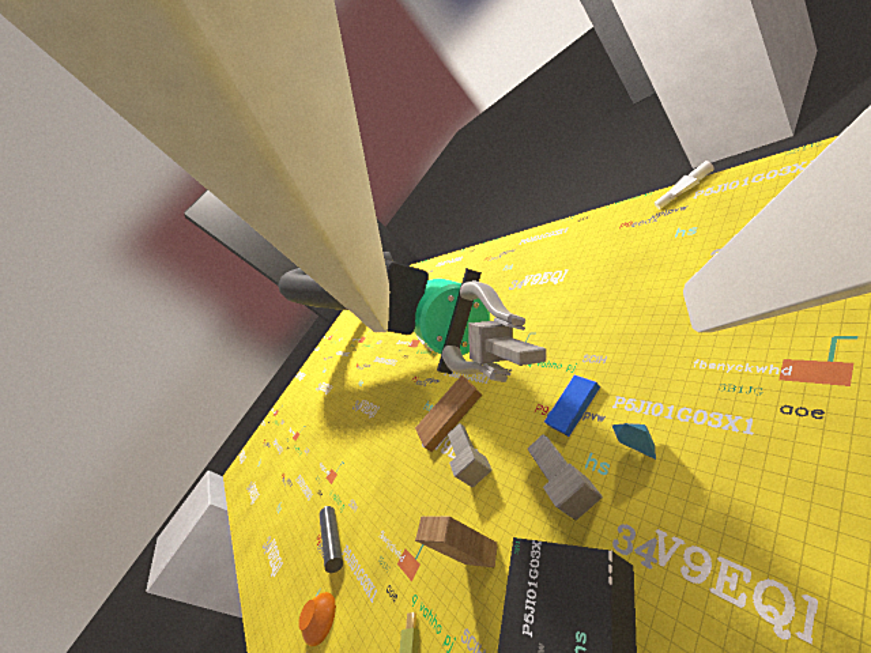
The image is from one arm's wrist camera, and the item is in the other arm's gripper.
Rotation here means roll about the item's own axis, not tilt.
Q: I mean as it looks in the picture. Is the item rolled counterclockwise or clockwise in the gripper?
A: counterclockwise
